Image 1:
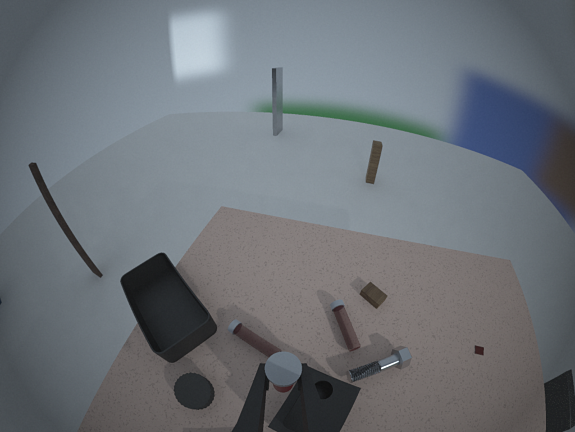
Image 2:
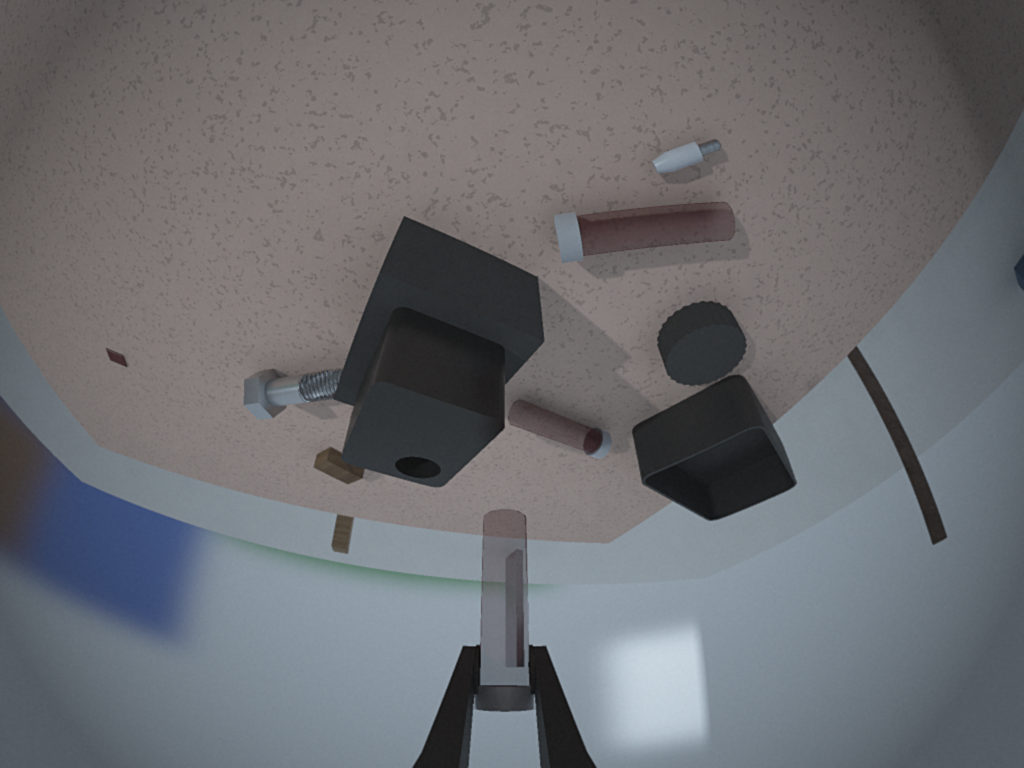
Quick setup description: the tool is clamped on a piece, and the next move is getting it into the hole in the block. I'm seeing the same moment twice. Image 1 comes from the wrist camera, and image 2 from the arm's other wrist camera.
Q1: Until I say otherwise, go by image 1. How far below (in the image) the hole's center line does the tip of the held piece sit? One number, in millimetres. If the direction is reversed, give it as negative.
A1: -6.0
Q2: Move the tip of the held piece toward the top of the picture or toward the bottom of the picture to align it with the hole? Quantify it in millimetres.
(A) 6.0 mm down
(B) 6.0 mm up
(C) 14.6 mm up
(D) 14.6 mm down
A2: A
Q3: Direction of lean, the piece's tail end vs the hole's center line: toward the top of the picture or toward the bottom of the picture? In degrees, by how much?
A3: down, 1 degree
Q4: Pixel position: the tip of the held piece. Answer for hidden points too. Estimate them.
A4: [283, 383]
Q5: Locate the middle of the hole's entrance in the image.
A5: [322, 389]
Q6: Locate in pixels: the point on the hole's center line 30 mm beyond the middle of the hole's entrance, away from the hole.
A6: [327, 386]
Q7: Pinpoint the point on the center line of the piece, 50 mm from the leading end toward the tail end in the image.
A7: [283, 375]
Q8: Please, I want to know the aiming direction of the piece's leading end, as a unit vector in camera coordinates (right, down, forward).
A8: [0.00, 0.76, 0.65]
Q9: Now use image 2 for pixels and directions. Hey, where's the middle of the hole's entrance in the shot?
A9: [417, 468]
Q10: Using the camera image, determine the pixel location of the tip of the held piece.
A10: [504, 516]
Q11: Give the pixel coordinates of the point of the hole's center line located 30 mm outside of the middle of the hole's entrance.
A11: [410, 529]
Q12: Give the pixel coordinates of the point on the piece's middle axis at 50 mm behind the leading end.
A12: [504, 629]
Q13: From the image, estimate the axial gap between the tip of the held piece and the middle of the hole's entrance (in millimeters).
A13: 20.5 mm
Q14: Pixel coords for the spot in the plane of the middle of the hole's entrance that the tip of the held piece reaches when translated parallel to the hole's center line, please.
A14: [504, 475]
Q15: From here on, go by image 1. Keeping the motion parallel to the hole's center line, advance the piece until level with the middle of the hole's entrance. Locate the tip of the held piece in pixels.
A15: [283, 386]
